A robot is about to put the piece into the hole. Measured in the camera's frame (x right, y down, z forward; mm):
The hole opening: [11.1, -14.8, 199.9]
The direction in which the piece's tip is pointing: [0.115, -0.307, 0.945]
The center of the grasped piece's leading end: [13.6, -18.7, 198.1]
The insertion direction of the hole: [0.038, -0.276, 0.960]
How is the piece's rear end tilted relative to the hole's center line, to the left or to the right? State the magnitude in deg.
4.4° left

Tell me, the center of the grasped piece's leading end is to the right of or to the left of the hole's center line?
right

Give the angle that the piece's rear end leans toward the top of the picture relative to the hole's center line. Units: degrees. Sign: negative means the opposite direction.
-2.0

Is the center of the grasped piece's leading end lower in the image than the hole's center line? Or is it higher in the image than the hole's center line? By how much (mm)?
4.2 mm higher
